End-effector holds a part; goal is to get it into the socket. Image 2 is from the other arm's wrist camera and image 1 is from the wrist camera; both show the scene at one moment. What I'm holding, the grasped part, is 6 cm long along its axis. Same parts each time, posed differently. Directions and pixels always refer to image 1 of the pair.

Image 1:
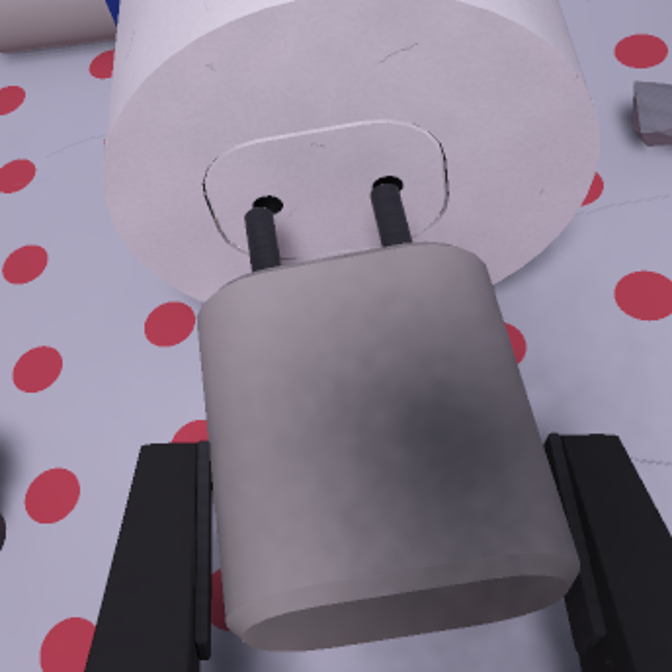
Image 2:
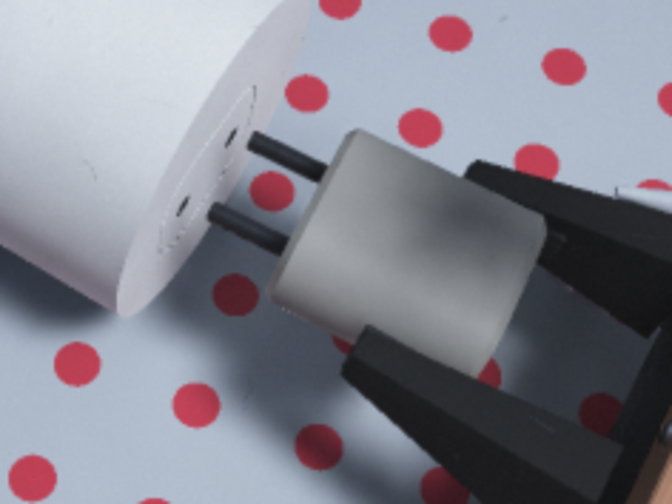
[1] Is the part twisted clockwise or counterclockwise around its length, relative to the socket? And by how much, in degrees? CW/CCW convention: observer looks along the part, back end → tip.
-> clockwise, 4°
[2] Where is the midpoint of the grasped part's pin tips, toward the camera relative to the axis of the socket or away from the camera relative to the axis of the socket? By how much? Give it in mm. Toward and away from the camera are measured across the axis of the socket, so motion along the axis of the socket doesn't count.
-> toward, 4.9 mm
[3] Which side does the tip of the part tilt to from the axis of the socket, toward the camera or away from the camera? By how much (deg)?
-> toward, 3°

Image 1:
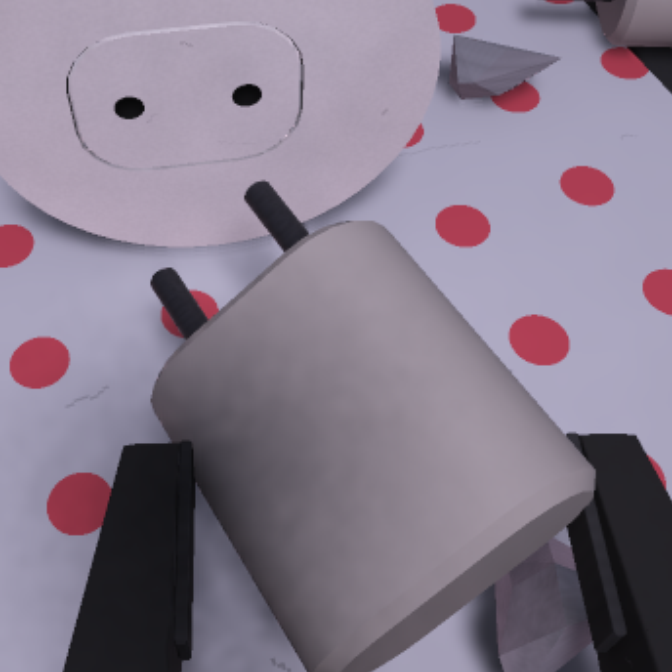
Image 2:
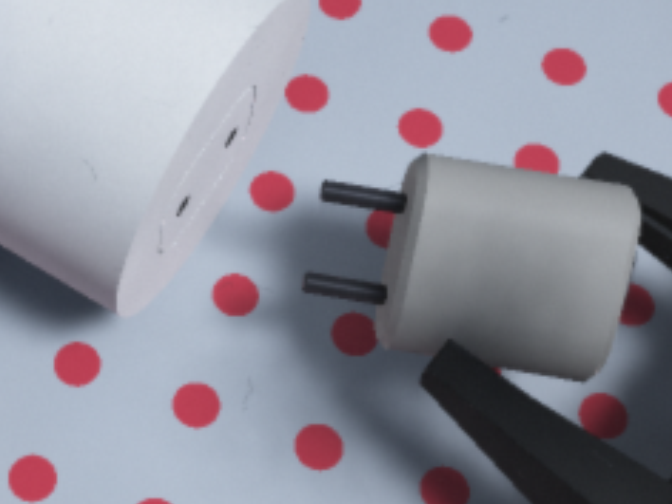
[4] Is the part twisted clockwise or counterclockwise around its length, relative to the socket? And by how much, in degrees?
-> counterclockwise, 31°
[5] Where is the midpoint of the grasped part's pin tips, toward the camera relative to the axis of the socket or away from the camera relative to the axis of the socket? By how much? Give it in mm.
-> away, 2.7 mm
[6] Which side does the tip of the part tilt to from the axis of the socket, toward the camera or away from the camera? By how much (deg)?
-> toward, 2°

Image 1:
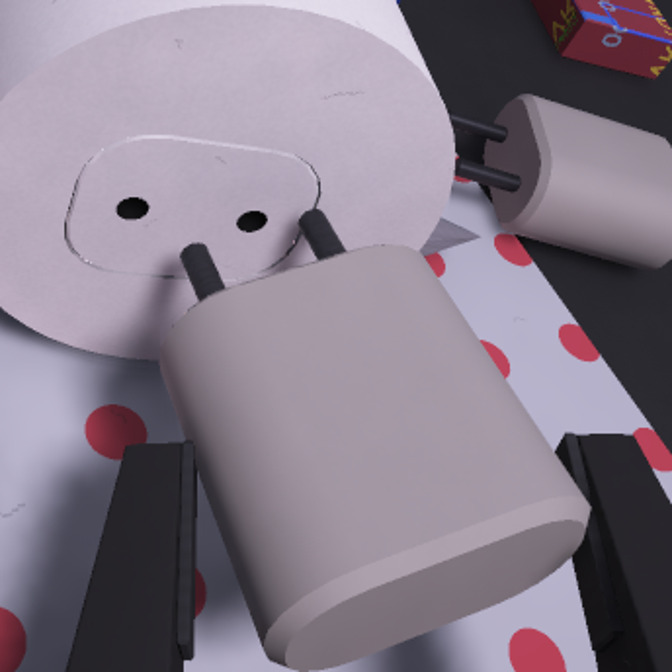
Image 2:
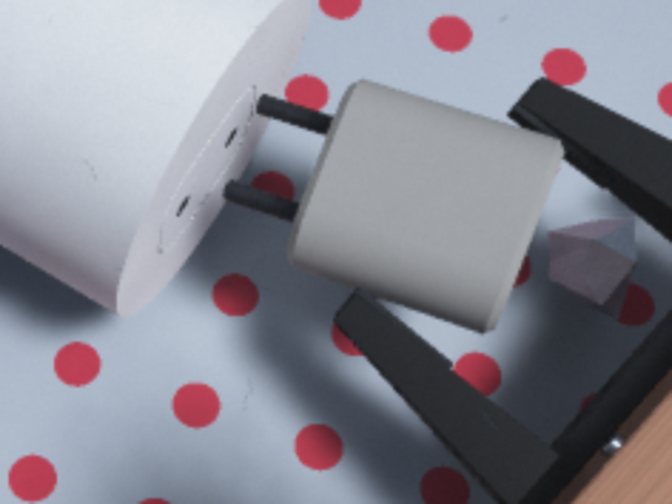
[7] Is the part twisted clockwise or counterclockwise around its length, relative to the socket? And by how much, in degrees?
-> counterclockwise, 21°
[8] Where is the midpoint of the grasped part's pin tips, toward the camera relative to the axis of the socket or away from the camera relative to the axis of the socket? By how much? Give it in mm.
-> away, 3.5 mm
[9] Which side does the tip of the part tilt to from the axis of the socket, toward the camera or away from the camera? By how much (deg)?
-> away, 1°
